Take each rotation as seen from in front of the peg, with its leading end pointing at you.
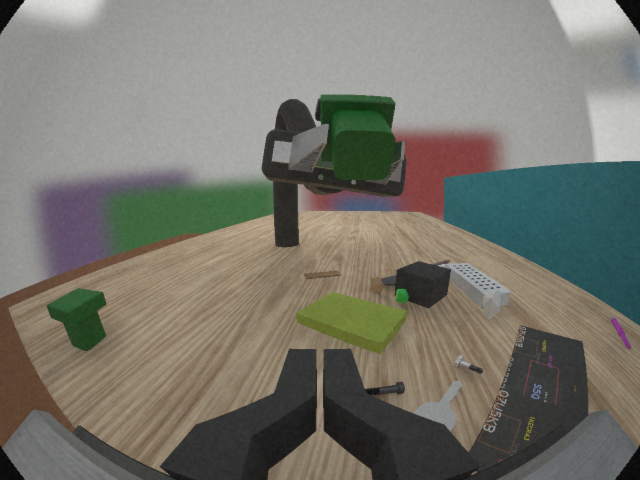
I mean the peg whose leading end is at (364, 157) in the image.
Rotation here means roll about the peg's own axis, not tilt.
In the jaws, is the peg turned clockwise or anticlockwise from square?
anticlockwise
